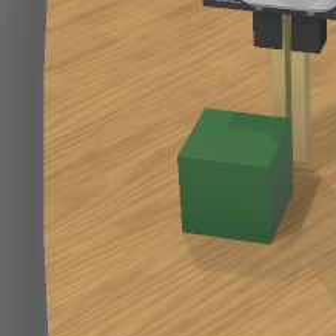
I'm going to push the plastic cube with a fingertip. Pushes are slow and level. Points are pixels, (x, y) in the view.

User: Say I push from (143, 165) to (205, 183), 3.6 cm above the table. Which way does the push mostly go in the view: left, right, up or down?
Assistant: right

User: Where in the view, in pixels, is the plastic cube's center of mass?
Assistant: (237, 175)

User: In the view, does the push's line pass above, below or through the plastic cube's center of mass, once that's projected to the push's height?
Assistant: Below it

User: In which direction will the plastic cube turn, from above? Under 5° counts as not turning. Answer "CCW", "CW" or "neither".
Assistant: CCW
